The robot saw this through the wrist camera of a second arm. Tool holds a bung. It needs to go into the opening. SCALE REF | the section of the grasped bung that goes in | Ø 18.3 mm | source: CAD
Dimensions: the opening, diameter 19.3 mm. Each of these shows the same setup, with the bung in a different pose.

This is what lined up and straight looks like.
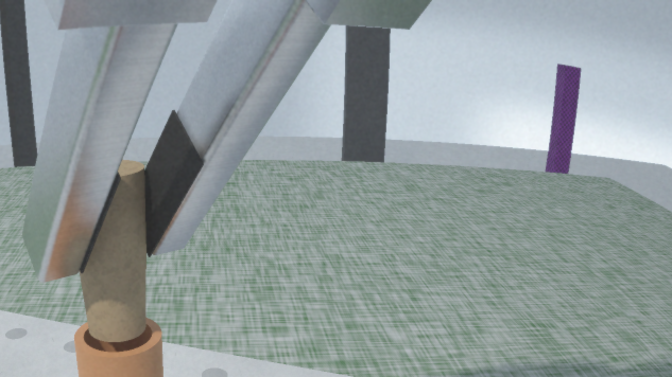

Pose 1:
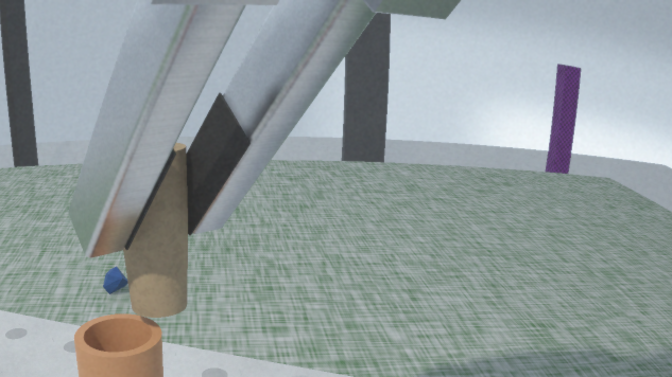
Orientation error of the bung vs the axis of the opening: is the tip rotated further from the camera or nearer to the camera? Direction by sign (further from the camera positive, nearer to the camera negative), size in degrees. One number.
-2

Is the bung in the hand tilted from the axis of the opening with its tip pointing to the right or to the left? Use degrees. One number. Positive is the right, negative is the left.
1

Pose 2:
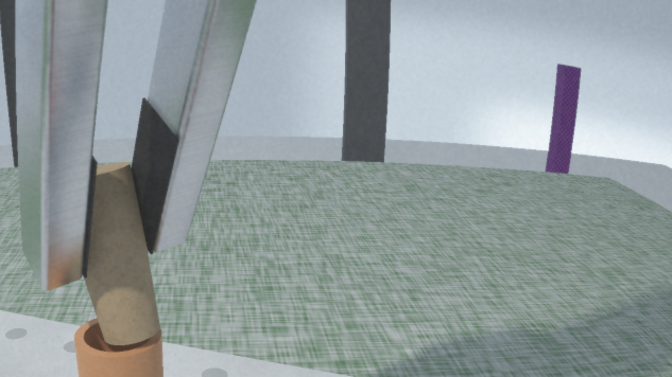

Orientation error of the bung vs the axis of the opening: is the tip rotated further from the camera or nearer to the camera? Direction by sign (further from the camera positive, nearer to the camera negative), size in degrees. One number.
-7

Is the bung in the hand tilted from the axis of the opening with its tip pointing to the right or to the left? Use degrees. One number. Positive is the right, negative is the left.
9

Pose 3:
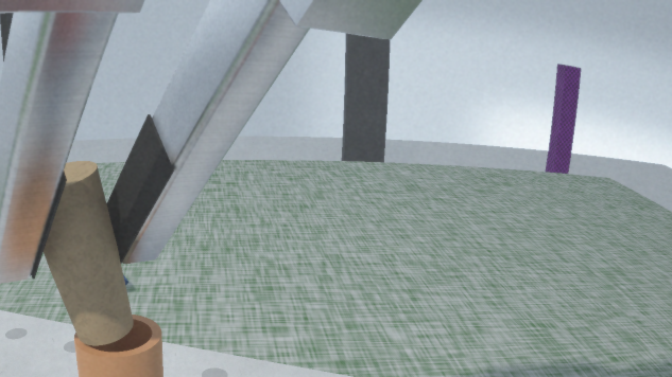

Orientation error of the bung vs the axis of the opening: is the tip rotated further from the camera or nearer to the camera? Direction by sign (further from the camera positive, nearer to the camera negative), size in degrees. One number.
4

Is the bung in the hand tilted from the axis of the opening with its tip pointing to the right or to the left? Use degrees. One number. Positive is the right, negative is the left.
11

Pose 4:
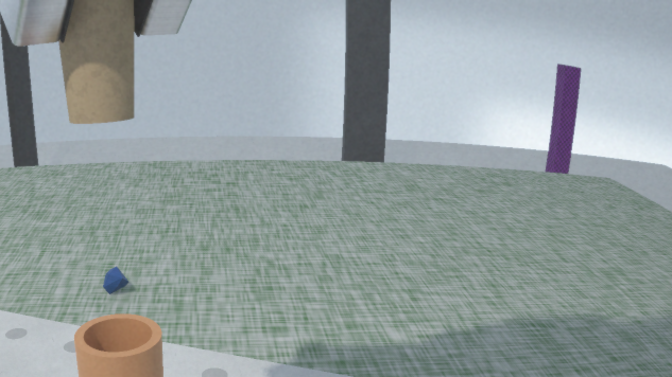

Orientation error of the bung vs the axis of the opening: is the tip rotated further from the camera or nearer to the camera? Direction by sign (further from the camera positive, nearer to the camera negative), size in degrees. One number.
-3

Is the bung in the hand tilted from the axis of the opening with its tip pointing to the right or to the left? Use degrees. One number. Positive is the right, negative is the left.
0

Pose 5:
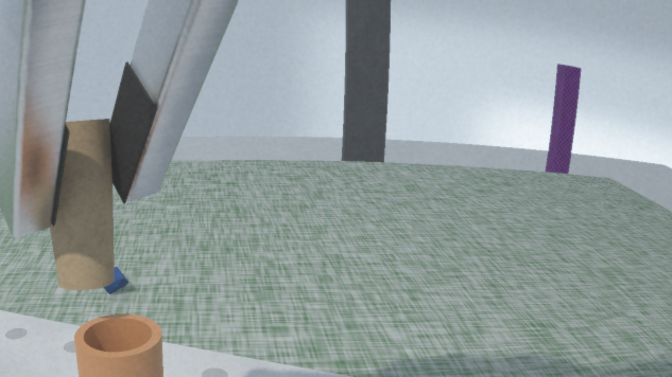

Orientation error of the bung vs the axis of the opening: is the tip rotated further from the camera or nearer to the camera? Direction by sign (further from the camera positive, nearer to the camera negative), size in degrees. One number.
-9
